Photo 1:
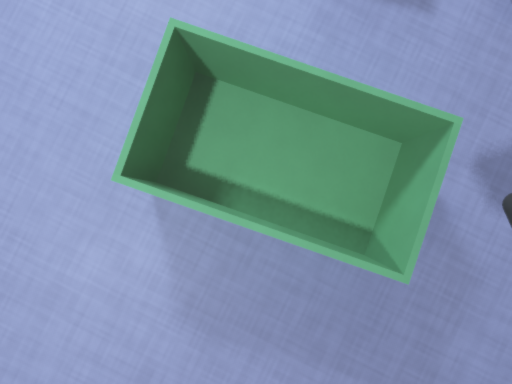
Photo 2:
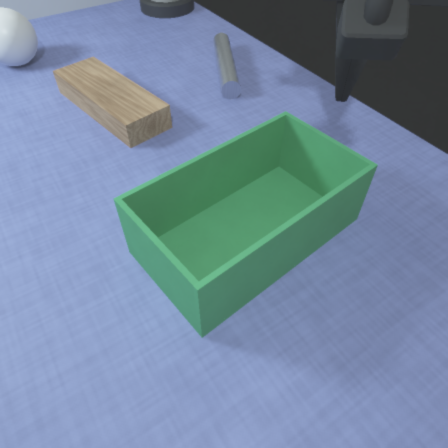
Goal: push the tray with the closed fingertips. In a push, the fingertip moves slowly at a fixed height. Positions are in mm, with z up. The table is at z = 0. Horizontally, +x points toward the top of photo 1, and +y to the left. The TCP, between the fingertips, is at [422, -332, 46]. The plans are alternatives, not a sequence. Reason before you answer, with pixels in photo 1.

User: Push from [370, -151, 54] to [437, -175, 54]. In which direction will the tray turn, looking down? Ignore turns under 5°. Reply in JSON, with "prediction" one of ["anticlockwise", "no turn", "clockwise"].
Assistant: Center of mass: [281, 158]
Path: [243, 270] to [286, 145]
Looking along the push, its line passes 1 mm left of the center of mass.
That leaves almost no lever to turn it.
Answer: {"prediction": "no turn"}

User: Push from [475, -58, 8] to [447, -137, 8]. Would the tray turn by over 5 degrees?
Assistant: Center of mass: [281, 158]
Path: [114, 105] to [226, 144]
Looking along the push, its line passes 1 mm right of the center of mass.
That leaves almost no lever to turn it.
Answer: No

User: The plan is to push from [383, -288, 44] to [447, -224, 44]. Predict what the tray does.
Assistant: Center of mass: [281, 158]
Path: [482, 243] to [369, 131]
Looking along the push, its line passes 44 mm right of the center of mass.
Pushing on the right turns it counterclockwise.
Answer: It slides, and turns counterclockwise by about 20° (seen from above).

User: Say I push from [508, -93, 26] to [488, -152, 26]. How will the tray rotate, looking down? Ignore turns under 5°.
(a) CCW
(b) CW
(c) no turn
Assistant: Center of mass: [281, 158]
Path: [155, 44] to [245, 75]
Looking along the push, its line passes 43 mm left of the center of mass.
Pushing on the left turns it clockwise.
Answer: b

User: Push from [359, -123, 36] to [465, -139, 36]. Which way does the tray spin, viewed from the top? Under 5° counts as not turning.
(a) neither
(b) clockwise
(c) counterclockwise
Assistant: Center of mass: [281, 158]
Path: [197, 281] to [224, 106]
Looking along the push, its line passes 40 mm left of the center of mass.
Pushing on the left turns it clockwise.
Answer: b
